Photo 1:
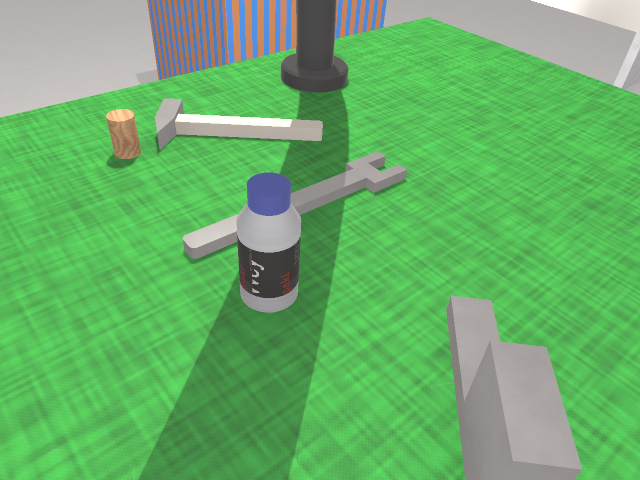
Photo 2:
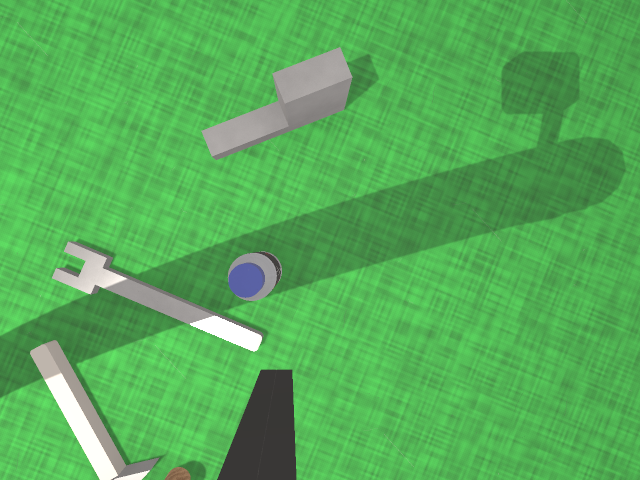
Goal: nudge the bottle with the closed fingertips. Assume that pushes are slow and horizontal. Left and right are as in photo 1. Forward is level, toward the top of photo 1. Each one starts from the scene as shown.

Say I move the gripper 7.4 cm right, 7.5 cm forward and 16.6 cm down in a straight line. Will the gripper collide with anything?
No

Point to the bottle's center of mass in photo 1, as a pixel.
(269, 248)

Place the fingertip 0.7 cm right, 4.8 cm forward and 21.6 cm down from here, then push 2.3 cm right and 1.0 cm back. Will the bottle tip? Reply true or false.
false
